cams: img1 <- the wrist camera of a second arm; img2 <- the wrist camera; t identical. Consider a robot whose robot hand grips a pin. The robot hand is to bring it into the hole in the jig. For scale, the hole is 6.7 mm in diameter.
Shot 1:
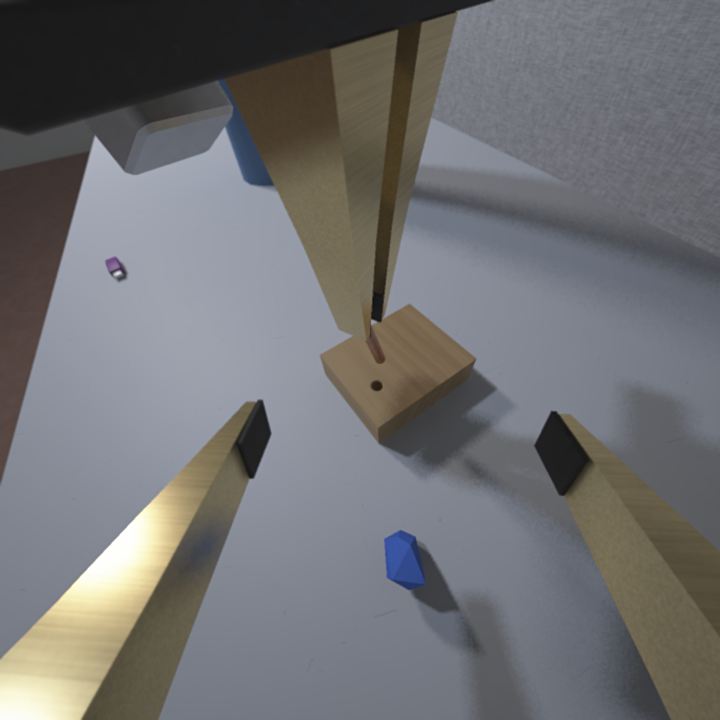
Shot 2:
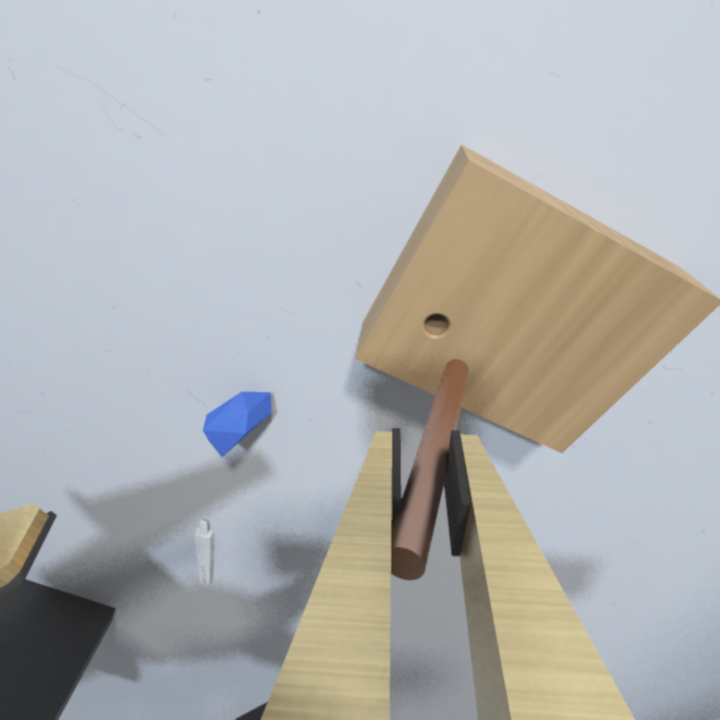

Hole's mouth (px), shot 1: [377, 385]
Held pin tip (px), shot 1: [380, 359]
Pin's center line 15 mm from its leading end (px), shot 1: [373, 343]
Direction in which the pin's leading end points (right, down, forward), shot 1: [0.28, 0.48, 0.83]
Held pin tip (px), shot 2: [456, 370]
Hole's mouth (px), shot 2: [436, 325]
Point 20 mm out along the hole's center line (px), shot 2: [439, 367]
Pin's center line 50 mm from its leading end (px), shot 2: [414, 522]
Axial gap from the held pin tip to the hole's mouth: 20.4 mm
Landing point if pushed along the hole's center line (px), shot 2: [451, 327]
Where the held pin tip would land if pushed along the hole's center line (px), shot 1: [380, 380]
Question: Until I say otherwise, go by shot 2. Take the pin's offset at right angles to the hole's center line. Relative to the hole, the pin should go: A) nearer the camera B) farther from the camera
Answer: A
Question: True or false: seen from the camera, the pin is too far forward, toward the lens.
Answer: False
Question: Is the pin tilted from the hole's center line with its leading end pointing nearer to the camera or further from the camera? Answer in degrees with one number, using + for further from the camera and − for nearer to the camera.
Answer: +10
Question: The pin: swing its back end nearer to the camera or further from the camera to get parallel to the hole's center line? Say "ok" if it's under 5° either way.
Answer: Further
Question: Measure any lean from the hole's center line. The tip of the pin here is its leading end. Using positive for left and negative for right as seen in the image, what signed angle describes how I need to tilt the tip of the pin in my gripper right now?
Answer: 10°
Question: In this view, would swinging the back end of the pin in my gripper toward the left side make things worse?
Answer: Yes
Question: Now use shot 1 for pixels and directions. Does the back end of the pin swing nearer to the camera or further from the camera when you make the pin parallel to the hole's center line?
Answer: Further
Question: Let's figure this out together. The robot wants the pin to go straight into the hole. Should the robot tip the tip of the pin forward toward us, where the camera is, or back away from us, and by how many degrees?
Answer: Forward toward us, 6 degrees.
